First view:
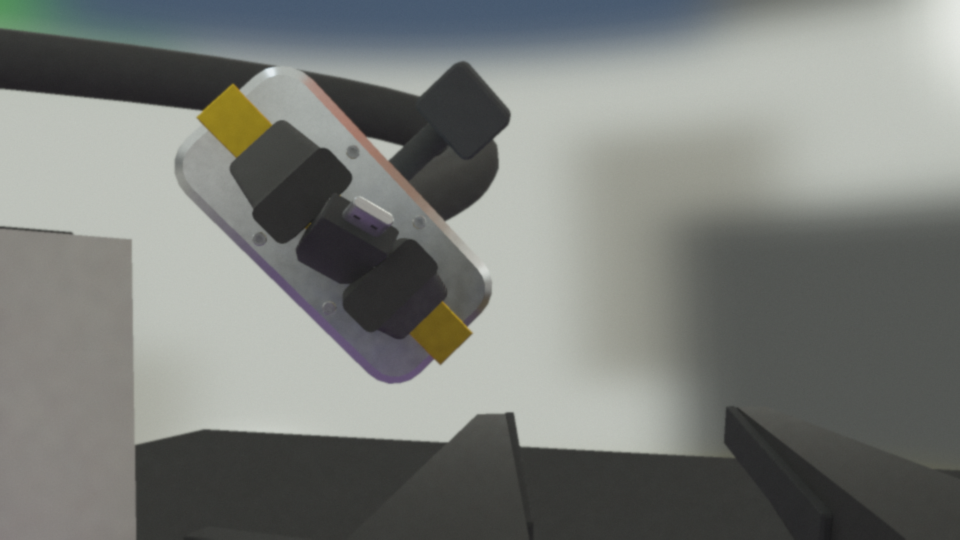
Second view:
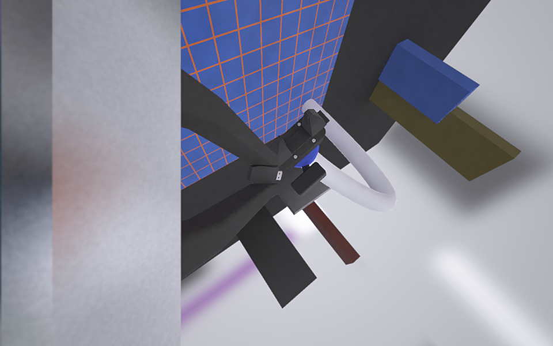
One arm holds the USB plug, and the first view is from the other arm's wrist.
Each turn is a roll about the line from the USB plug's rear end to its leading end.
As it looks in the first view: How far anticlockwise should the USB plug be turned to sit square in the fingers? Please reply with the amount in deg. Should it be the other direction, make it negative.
-17
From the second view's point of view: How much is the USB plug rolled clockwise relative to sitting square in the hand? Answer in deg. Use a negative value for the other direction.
17
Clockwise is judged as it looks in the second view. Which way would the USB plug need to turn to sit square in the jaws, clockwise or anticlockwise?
anticlockwise
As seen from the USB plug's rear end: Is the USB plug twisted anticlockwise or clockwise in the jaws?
clockwise
